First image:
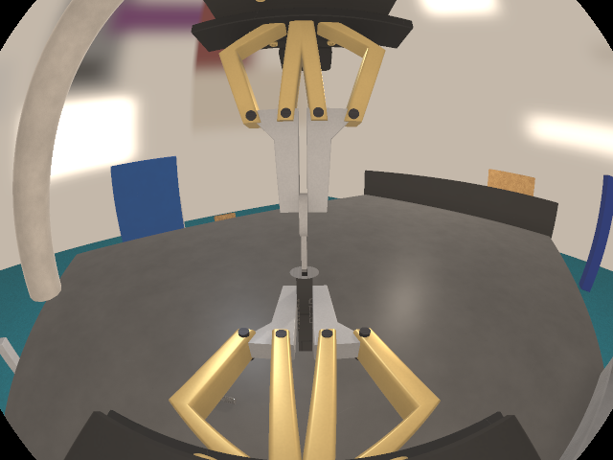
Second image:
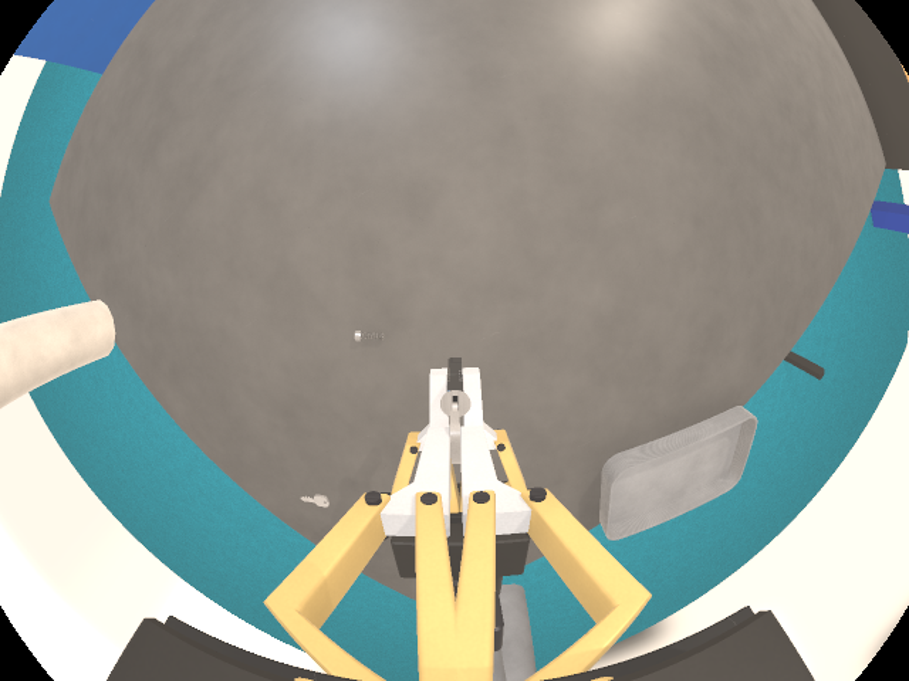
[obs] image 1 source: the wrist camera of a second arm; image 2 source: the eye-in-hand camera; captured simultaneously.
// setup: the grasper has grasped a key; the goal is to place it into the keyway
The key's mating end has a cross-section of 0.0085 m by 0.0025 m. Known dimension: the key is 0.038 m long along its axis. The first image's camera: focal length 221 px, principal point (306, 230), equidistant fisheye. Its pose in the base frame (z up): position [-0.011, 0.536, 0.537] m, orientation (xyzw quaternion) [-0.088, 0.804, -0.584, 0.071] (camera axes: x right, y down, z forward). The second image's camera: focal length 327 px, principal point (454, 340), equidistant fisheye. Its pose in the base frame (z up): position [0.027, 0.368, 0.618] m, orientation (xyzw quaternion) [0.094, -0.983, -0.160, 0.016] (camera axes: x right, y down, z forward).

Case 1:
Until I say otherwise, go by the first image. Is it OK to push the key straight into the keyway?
Yes. It's lined up and straight, so guide it straight in.
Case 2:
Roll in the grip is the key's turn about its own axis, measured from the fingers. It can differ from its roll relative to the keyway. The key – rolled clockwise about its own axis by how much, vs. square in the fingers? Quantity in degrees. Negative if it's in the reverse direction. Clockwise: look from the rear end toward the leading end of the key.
0.0
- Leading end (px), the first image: (304, 271)
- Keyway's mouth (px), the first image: (304, 272)
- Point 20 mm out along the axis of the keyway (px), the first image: (303, 233)
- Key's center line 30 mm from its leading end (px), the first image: (303, 210)
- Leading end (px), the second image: (455, 404)
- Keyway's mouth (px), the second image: (455, 404)
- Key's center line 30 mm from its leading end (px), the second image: (455, 439)
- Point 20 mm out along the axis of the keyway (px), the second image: (455, 425)
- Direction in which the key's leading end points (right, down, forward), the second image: [0.00, -0.26, 0.96]
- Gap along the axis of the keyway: 1 mm
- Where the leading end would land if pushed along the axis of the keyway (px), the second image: (455, 404)
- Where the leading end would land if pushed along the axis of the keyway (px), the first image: (304, 272)
